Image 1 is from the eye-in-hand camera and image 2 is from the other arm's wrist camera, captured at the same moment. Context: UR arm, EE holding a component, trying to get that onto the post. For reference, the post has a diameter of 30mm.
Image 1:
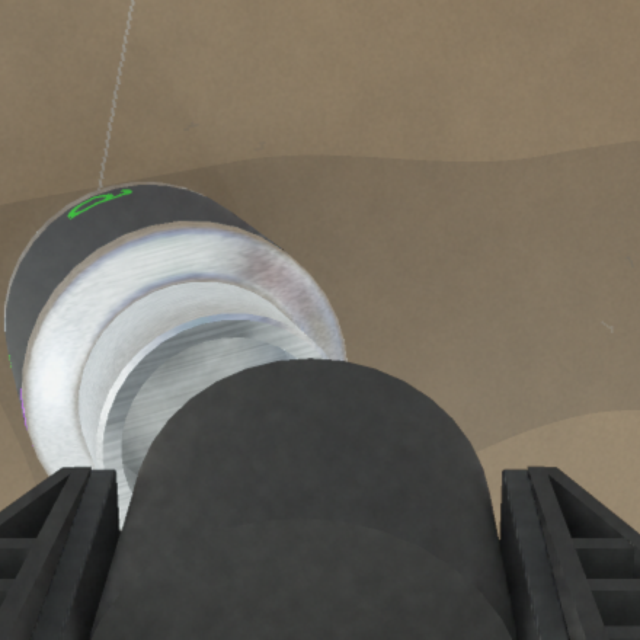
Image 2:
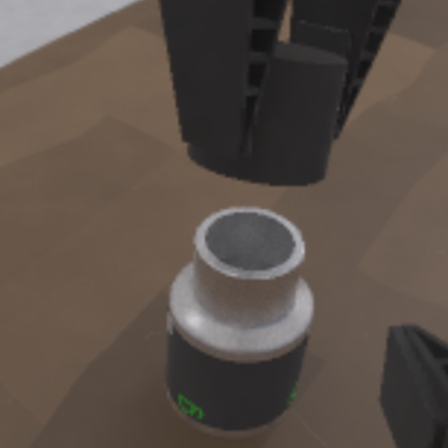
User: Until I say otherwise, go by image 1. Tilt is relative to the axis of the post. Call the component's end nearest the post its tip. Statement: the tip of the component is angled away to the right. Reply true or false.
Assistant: true

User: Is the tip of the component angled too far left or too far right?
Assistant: Too far right

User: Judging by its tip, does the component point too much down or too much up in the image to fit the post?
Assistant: up

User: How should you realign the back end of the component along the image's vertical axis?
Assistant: Tilt it up
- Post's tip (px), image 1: (229, 442)
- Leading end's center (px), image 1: (312, 521)
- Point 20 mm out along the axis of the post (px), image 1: (271, 503)
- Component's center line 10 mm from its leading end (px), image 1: (309, 579)
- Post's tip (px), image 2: (250, 240)
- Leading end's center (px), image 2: (256, 162)
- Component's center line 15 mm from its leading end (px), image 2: (266, 104)
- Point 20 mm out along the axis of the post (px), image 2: (257, 181)
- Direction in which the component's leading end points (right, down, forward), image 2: [-0.14, 0.93, 0.34]
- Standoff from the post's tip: 27 mm
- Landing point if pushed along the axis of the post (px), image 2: (246, 244)
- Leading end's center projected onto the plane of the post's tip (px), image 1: (248, 435)
